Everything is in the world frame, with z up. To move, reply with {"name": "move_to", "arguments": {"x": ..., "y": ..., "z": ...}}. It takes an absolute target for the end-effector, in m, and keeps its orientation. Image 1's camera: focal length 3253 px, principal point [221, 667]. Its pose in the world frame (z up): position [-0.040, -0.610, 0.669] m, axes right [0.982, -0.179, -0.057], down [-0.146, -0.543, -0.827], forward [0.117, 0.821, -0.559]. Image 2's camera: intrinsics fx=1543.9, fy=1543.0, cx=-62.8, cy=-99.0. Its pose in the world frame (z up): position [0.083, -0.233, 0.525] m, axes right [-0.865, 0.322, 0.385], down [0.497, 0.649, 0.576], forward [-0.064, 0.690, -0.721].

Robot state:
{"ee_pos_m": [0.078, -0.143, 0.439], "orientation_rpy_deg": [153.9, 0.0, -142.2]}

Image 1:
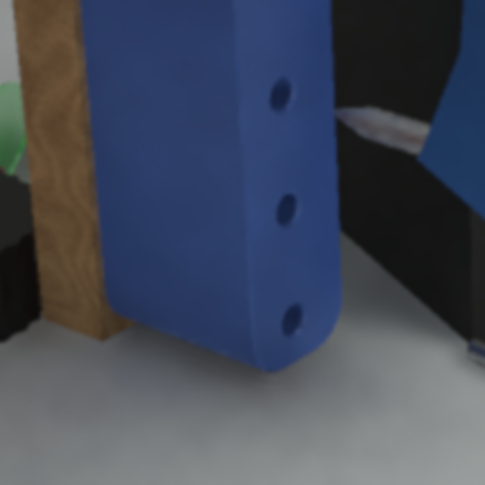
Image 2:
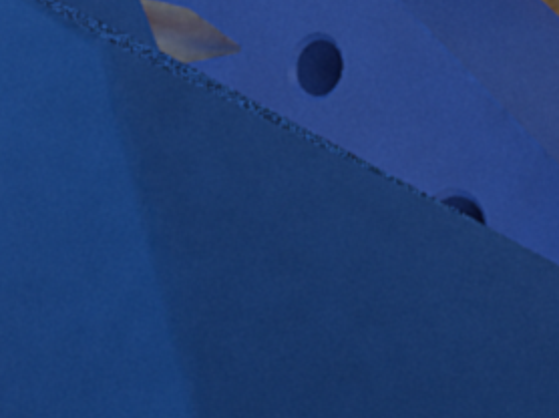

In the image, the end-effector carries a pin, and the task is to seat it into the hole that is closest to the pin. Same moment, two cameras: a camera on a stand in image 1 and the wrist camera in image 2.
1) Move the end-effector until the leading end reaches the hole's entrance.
{"name": "move_to", "arguments": {"x": 0.071, "y": -0.134, "z": 0.439}}
